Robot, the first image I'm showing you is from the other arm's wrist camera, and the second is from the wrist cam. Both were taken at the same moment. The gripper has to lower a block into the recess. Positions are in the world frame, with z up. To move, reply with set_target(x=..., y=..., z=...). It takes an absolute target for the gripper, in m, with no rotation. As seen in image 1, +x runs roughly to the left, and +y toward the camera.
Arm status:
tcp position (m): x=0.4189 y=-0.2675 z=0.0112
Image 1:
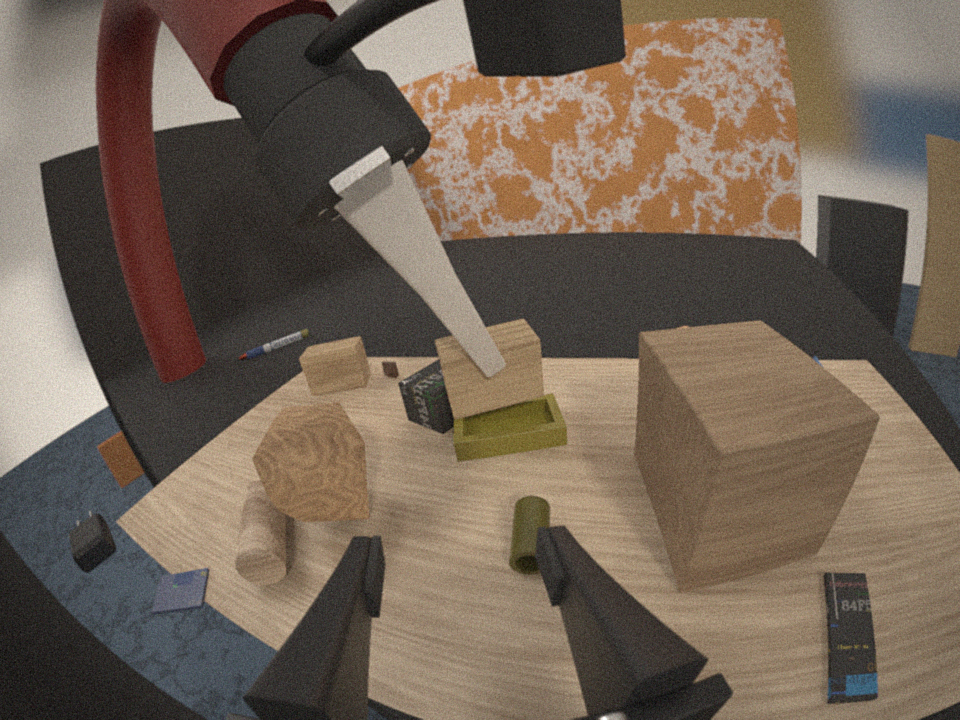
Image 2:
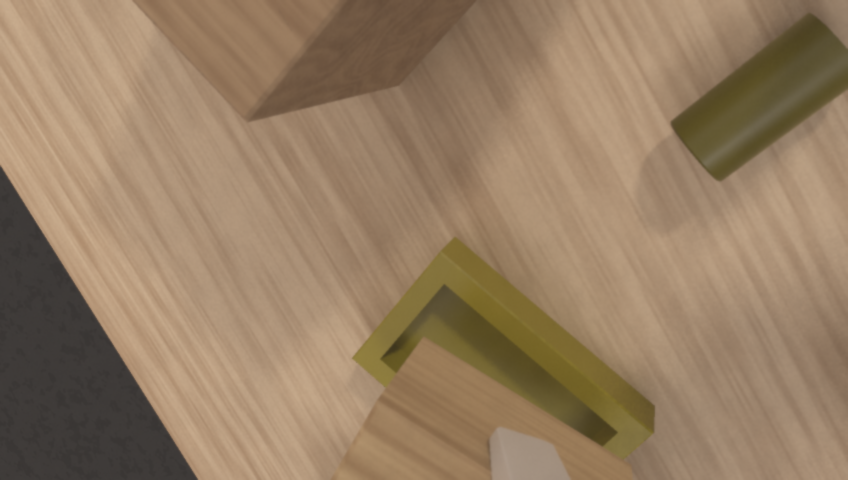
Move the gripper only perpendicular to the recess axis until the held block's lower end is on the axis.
set_target(x=0.4140, y=-0.2664, z=0.0112)
